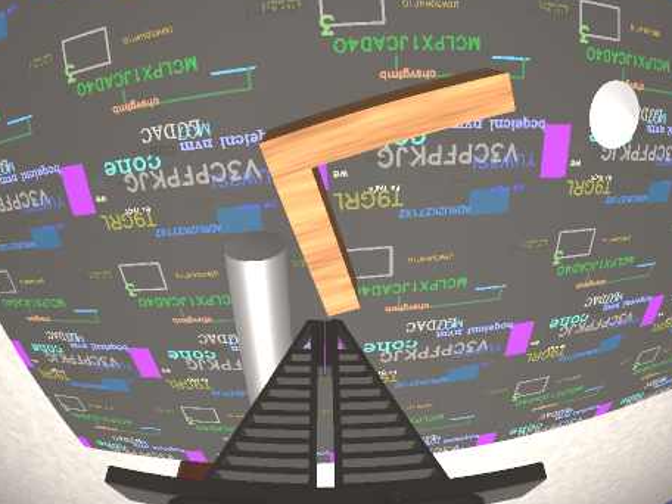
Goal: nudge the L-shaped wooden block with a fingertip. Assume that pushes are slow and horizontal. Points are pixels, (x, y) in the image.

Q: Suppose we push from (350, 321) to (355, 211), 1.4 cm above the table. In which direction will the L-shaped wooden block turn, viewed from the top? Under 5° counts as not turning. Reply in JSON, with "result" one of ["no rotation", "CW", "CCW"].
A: {"result": "no rotation"}
